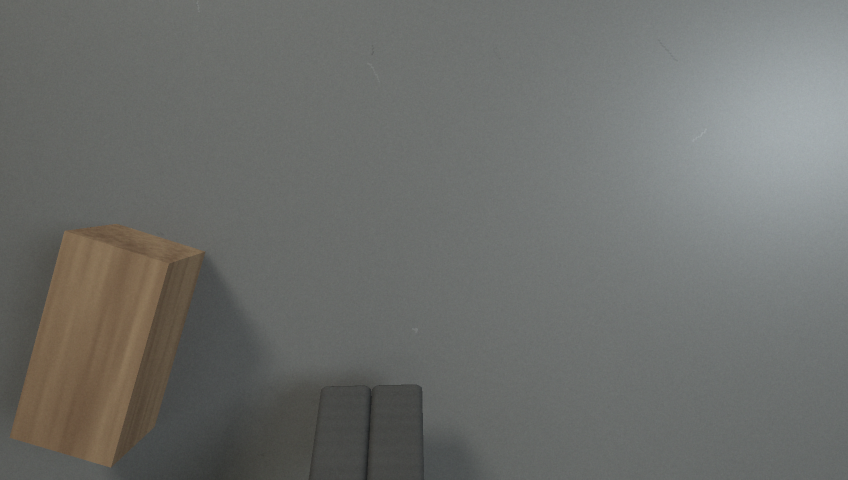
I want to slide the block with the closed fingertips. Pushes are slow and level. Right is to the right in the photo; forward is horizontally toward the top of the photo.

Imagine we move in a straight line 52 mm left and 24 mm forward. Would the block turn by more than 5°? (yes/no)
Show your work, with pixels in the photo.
The push goes from (372, 398) to (120, 287).
In the photo, it goes mostly left.
The center of mass is at (114, 338).
The push's line passes above the center of mass.
Pushing left, above the center of mass, turns it counterclockwise.
Answer: yes
